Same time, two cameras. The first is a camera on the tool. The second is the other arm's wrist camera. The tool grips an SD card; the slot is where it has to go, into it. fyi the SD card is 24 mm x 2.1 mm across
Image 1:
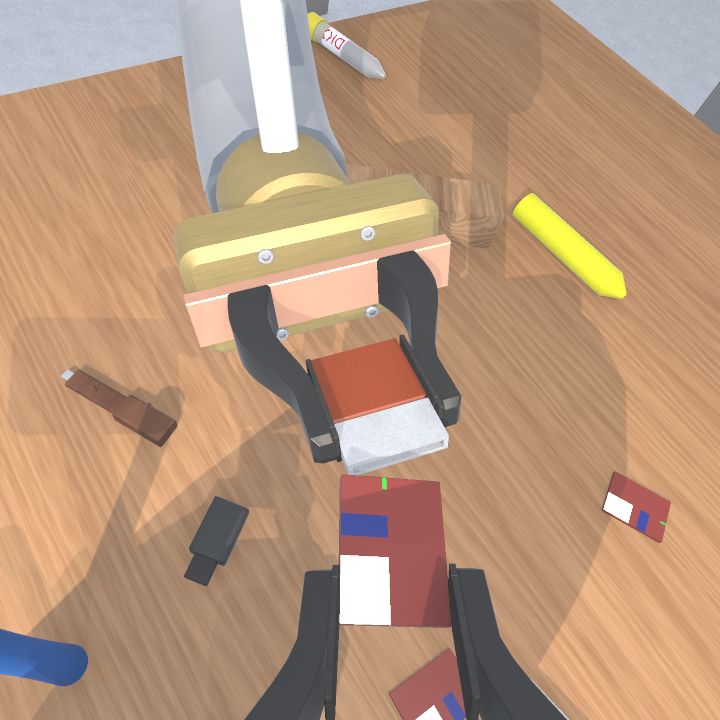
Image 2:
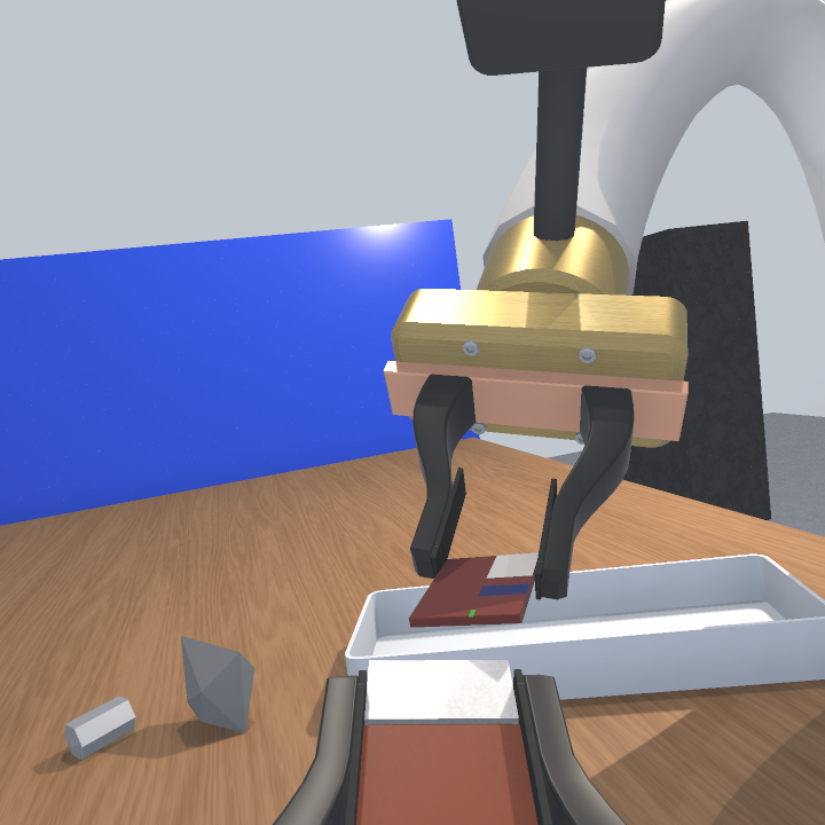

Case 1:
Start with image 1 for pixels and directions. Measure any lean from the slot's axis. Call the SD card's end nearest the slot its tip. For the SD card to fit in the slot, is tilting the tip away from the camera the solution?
Yes
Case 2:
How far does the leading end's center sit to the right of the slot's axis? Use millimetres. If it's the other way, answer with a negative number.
-4
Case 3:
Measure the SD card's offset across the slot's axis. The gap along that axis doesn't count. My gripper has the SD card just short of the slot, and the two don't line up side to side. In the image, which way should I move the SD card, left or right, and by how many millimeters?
Right, 4 mm
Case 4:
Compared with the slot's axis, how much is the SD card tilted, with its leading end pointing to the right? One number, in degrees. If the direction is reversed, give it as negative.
20
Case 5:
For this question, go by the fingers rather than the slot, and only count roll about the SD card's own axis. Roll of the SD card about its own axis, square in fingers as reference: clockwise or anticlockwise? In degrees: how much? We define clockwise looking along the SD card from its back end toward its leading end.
14 degrees clockwise
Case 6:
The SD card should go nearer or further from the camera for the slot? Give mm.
Further, 6 mm.
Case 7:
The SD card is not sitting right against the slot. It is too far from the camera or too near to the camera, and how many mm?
Too near to the camera, by 6 mm.
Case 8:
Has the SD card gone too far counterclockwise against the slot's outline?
No
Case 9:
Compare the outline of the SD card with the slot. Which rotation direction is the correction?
Counterclockwise
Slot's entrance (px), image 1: (399, 456)
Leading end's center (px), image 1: (390, 479)
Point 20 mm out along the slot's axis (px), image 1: (429, 523)
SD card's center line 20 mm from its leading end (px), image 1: (393, 566)
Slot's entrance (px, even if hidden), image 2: (438, 670)
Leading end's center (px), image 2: (463, 621)
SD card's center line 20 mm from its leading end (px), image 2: (483, 579)
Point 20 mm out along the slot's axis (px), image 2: (435, 602)
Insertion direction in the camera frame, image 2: [0.00, 0.40, -0.91]
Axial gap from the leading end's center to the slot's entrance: 9 mm
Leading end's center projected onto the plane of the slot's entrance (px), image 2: (466, 651)
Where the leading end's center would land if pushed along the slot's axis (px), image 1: (378, 451)
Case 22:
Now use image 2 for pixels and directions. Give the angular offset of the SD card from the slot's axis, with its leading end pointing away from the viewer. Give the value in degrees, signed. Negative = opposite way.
-14
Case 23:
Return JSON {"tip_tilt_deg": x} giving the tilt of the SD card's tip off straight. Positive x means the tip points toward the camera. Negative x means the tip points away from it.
{"tip_tilt_deg": 14}
